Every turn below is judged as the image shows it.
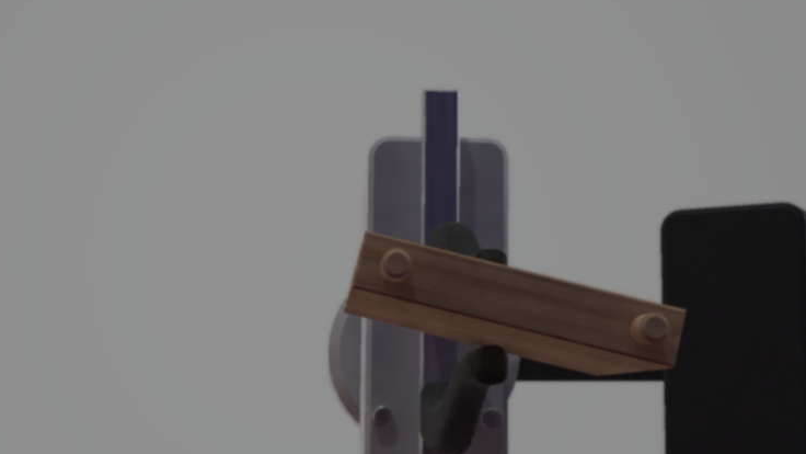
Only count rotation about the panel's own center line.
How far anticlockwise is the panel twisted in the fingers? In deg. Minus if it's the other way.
-13

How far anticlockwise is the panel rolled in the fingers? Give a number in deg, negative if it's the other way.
-13

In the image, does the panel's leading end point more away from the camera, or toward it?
Toward
